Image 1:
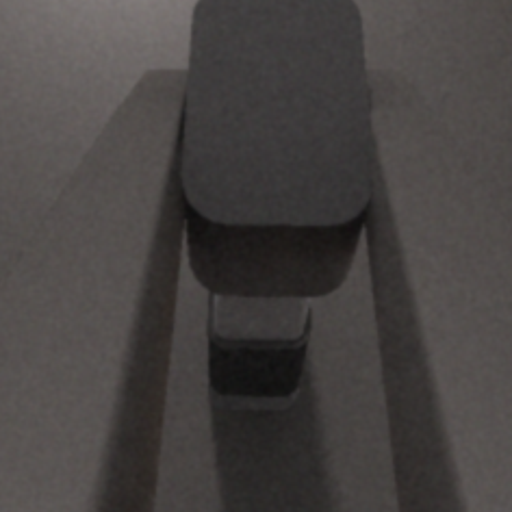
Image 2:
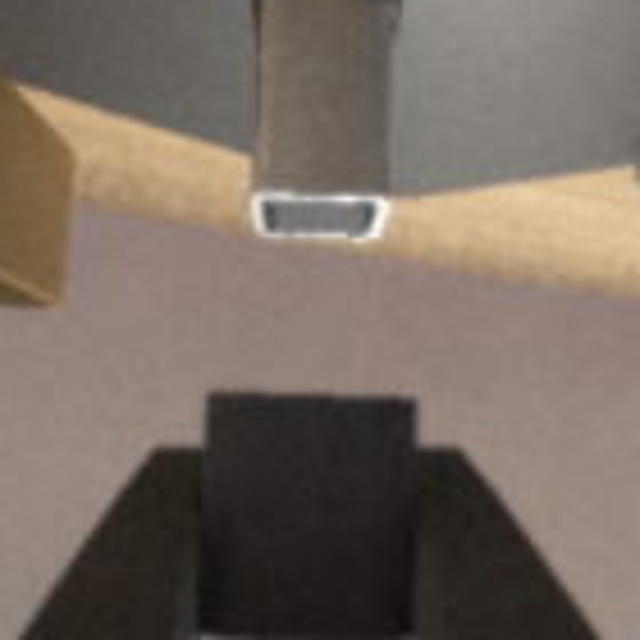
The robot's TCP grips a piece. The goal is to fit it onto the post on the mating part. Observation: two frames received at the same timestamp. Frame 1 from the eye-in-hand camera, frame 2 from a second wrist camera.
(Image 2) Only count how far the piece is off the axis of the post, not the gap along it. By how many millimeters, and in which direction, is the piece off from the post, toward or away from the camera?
3.3 mm toward the camera
